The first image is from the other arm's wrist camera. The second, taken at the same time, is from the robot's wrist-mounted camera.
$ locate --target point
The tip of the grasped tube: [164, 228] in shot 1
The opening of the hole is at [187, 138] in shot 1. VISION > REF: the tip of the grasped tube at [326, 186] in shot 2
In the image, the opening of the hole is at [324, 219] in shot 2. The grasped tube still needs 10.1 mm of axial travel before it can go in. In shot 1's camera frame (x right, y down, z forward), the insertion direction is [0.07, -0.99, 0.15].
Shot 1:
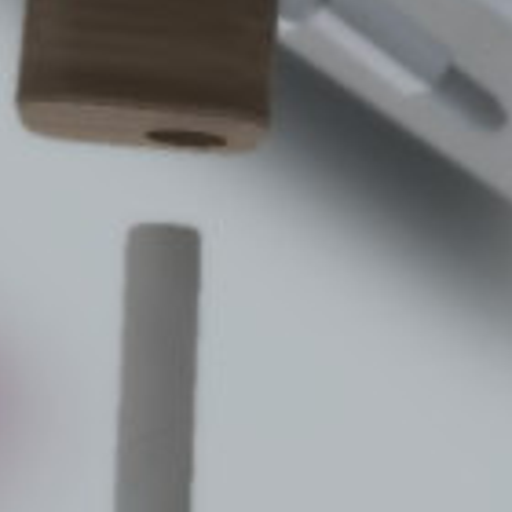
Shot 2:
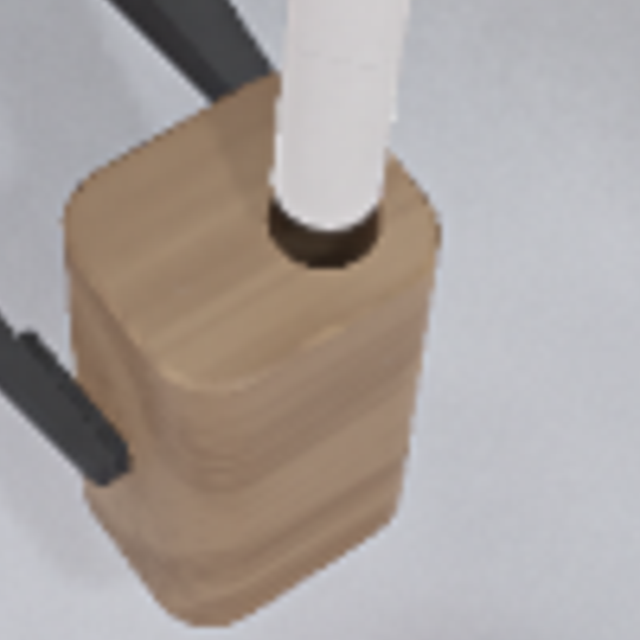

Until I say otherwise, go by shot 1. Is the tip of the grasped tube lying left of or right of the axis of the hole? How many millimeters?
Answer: left, 2 mm

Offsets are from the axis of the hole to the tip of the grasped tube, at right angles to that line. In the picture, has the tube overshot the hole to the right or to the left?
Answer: It has overshot to the left.

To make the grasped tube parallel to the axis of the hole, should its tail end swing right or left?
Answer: left

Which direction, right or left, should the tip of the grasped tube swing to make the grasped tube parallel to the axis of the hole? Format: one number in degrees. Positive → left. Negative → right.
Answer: -2

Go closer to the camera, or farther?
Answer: Closer.

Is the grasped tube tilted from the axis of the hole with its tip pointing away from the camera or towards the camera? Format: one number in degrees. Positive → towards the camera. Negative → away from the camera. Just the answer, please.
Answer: -1
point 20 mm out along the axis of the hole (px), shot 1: [172, 316]
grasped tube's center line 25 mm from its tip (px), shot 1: [154, 452]
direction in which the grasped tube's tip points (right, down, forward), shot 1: [0.03, -0.99, 0.16]
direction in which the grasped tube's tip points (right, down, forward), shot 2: [-0.13, 0.48, 0.87]
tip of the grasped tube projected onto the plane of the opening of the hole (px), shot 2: [321, 246]
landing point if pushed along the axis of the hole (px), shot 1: [171, 140]
